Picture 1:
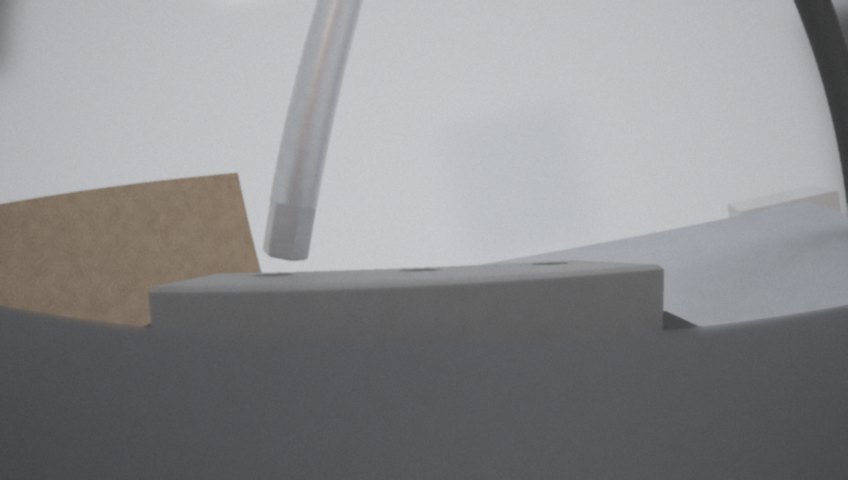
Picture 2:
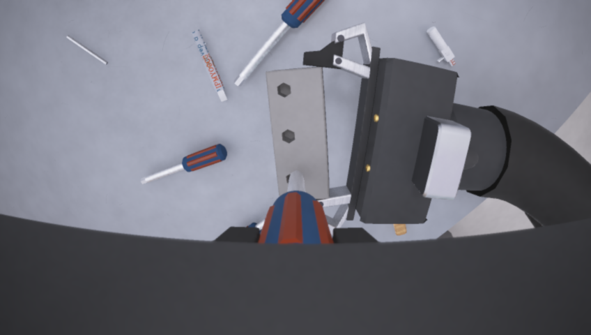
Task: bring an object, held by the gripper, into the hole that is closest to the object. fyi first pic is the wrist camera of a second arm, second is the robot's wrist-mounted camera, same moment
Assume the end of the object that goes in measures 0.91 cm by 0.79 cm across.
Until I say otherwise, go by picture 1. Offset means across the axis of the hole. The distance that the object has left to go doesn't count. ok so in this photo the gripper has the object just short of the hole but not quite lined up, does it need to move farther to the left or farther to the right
farther to the left
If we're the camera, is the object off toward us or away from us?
toward us
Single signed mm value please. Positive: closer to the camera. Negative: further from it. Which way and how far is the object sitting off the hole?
3.9
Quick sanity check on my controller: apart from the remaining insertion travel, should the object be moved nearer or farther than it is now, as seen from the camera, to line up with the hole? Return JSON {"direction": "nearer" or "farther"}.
{"direction": "farther"}
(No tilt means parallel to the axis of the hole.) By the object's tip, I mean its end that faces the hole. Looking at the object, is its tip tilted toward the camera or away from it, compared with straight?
away
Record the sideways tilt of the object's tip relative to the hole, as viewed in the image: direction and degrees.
Left, 10°
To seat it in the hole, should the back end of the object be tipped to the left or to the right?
left
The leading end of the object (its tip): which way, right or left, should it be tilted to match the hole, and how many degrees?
Right, 10°
